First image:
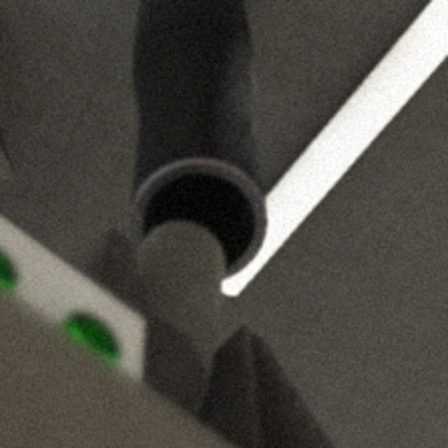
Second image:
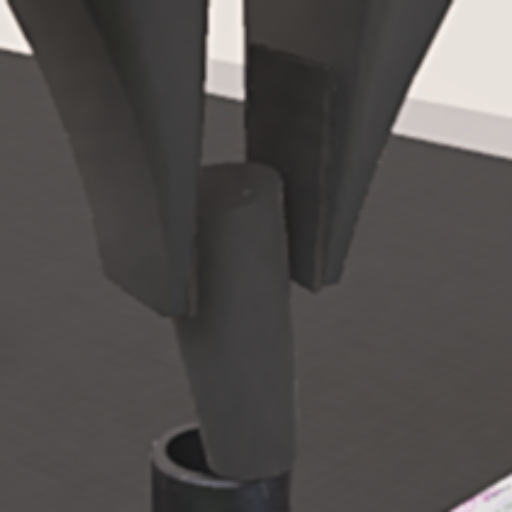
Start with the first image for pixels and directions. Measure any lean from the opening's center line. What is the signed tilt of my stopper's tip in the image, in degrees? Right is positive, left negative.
8°

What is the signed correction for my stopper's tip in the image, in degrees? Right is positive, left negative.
-8°

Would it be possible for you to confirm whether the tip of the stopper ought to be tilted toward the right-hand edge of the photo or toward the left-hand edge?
It ought to be tilted toward the left-hand edge.

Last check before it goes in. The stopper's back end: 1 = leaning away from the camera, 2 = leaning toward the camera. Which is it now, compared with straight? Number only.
2

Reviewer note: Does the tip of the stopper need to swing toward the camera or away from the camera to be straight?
The tip needs to swing 7° toward the camera.

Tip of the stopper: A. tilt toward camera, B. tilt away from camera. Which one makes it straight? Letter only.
A

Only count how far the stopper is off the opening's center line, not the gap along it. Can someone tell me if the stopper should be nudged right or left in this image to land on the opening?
It should be nudged right.

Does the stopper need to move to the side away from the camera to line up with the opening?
No
